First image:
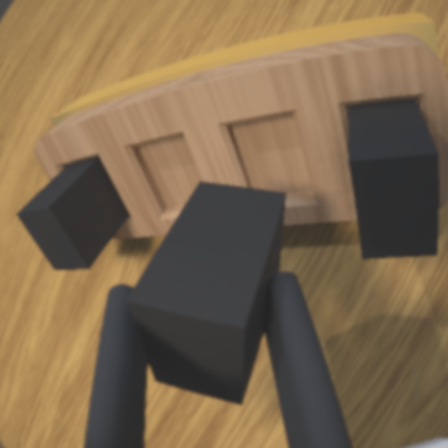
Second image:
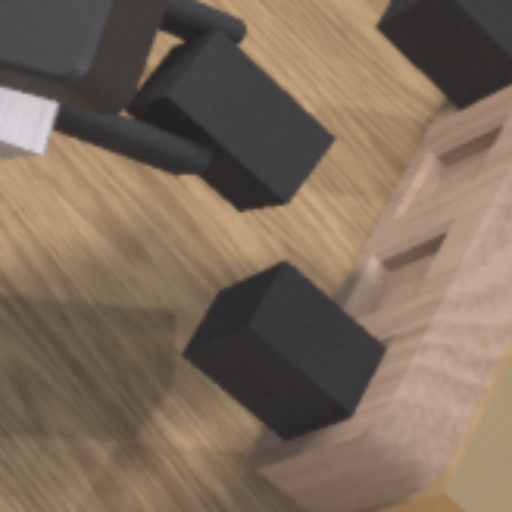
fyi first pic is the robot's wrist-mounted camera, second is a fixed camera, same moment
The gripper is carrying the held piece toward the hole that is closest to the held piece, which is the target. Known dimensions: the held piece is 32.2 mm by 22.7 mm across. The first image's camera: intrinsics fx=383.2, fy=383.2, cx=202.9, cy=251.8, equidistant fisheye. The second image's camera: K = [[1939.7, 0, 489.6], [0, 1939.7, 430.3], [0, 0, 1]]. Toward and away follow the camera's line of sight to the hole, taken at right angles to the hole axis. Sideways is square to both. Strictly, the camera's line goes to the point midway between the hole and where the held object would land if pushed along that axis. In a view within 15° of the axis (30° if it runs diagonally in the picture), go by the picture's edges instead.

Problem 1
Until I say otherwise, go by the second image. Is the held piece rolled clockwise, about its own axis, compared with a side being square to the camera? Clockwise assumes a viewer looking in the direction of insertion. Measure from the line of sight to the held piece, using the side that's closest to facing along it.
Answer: no
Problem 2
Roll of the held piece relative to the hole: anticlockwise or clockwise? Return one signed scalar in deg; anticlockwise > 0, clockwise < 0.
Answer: -17
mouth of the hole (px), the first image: (270, 164)
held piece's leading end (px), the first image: (242, 234)
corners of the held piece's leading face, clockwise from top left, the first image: (199, 180), (286, 192), (278, 281), (207, 268)
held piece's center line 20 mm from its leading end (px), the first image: (221, 286)
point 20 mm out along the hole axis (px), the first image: (258, 194)
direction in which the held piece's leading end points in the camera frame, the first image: [0.32, -0.66, 0.68]
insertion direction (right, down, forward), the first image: [0.32, -0.66, 0.68]
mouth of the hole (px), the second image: (393, 273)
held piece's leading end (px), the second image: (287, 176)
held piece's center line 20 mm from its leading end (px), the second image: (232, 126)
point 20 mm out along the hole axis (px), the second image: (342, 226)
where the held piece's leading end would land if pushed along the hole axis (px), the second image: (393, 273)
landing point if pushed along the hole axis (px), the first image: (270, 164)
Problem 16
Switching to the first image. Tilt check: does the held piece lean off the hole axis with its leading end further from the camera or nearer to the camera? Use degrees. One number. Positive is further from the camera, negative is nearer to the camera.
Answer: 0
